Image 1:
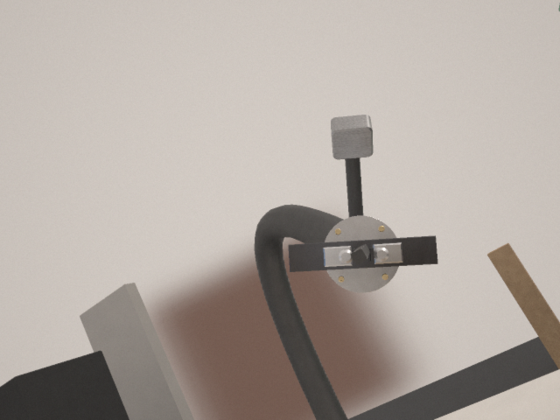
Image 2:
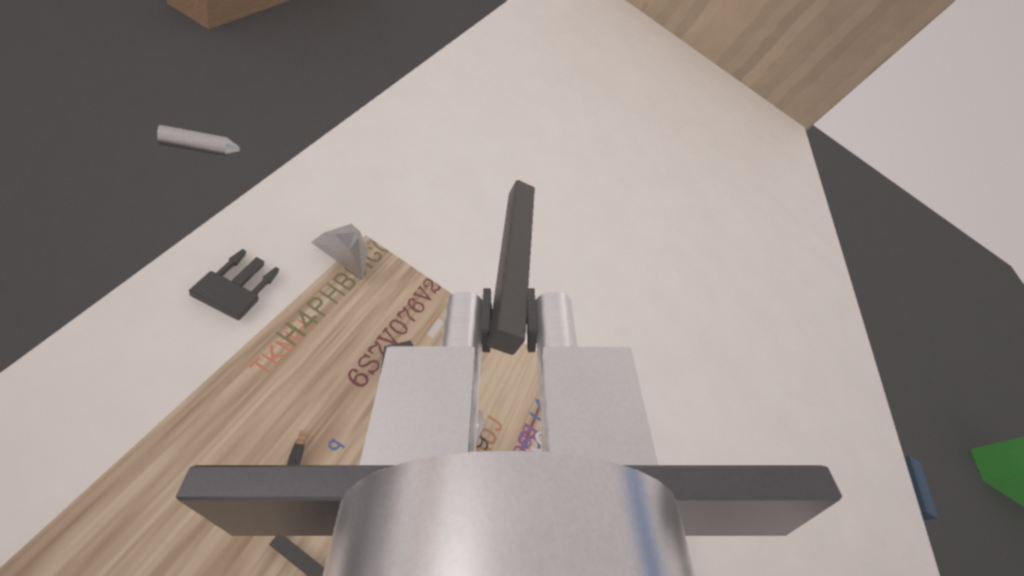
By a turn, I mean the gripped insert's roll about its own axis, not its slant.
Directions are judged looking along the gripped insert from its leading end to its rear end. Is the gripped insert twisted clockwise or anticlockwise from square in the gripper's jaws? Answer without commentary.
anticlockwise
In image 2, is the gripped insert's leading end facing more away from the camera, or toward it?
away
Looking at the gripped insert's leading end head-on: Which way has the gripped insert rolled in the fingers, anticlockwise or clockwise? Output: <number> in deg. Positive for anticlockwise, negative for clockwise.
+25
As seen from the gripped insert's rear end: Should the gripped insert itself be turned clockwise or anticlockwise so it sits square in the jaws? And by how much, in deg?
25° anticlockwise
